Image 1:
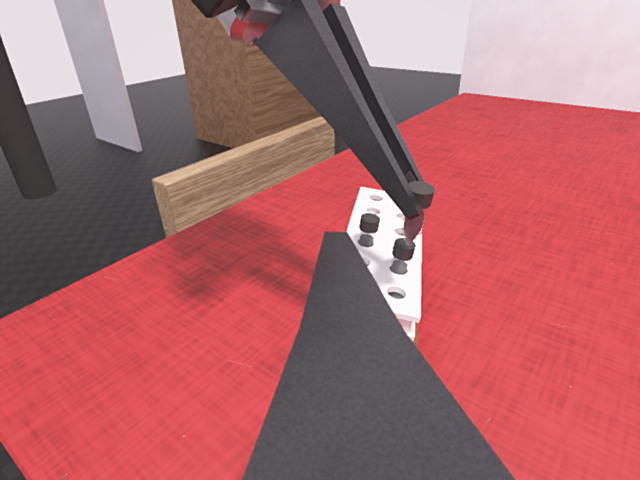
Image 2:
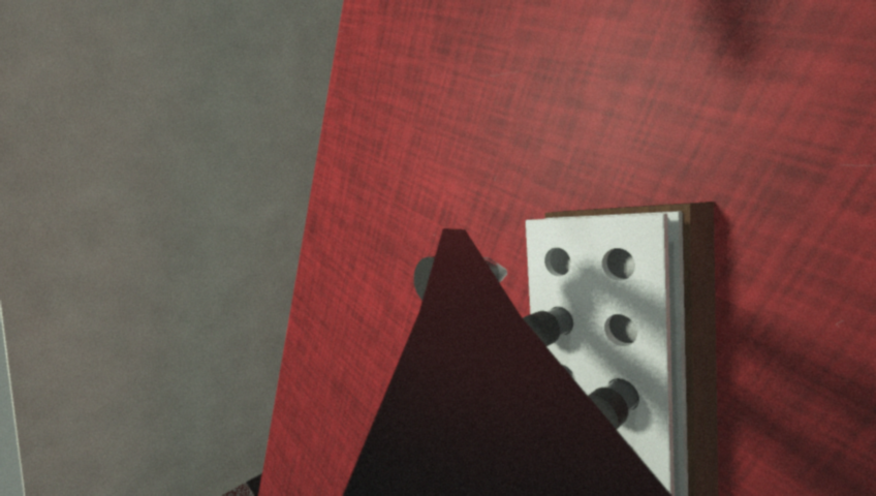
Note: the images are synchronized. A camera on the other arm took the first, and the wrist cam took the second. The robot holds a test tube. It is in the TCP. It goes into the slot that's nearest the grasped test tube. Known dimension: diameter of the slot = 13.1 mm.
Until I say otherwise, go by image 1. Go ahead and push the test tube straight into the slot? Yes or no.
No. Swing the test tube's back end 5° away from the camera, pivoting on its leading end. Move the test tube 1.1 mm away from the camera. Then push it straight in.
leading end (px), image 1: [408, 243]
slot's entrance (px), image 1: [396, 292]
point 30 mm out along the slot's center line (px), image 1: [406, 254]
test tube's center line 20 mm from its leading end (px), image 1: [414, 216]
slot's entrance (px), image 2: [557, 261]
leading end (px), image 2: [504, 272]
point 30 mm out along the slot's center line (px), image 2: [517, 271]
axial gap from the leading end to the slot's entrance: 38.7 mm
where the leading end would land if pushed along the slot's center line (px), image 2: [557, 259]
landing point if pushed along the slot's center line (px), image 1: [396, 293]
